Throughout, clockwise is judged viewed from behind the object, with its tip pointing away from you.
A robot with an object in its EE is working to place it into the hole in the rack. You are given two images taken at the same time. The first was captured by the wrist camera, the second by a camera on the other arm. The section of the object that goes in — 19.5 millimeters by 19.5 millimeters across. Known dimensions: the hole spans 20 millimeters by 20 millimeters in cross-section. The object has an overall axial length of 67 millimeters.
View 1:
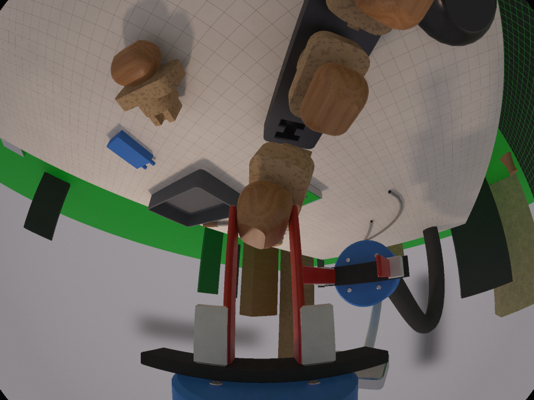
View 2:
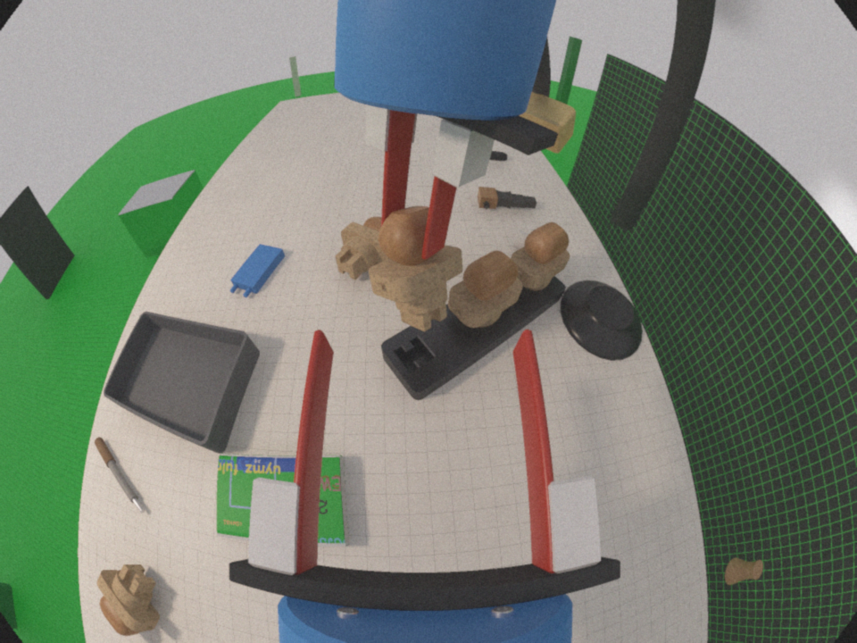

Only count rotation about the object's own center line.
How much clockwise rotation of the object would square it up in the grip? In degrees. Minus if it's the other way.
-4
